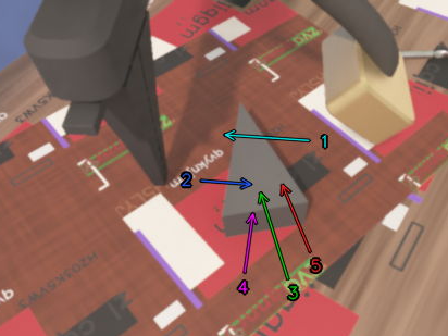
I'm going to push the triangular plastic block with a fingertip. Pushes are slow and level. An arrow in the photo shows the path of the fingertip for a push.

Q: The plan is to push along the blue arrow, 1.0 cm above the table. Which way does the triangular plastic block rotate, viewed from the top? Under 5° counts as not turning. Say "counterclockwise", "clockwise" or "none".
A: none

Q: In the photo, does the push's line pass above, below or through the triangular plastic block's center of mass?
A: Through it

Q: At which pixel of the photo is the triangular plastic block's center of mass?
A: (256, 181)

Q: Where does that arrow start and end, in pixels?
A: From (201, 180) to (250, 184)
